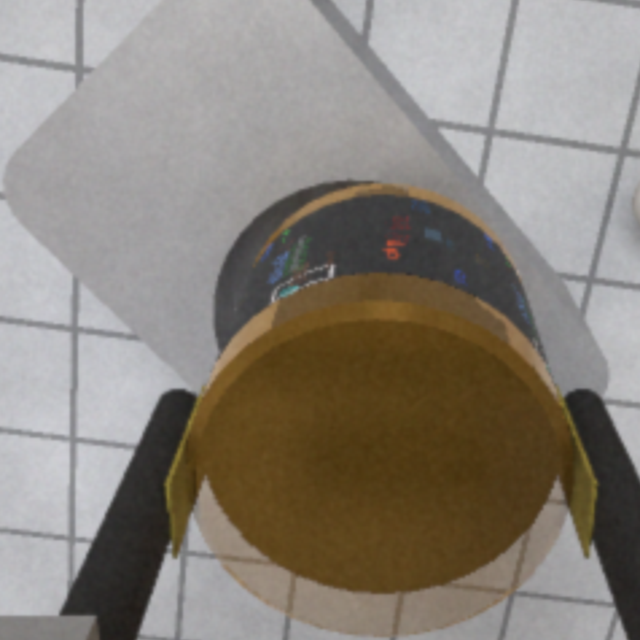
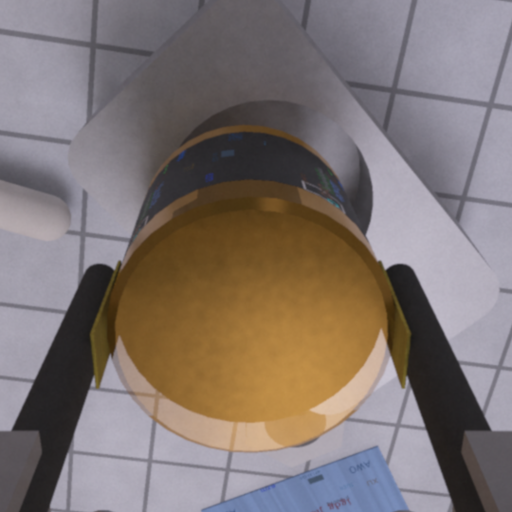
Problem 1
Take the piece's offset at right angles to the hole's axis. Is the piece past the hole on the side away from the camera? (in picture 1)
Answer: No
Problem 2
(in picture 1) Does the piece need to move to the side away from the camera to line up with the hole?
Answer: Yes
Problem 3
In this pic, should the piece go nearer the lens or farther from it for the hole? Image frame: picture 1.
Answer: Farther
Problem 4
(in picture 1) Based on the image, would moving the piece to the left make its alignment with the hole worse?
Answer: No
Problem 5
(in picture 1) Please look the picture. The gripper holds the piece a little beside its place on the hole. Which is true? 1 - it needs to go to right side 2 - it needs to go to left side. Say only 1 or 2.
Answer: 2
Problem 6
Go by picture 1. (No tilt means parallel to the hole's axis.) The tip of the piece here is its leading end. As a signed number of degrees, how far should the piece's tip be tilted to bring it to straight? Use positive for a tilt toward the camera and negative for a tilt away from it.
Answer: -2°
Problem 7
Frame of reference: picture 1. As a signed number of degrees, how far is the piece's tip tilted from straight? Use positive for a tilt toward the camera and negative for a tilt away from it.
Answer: +2°
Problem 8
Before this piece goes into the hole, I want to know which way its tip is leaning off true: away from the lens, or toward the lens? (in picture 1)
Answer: Toward the lens
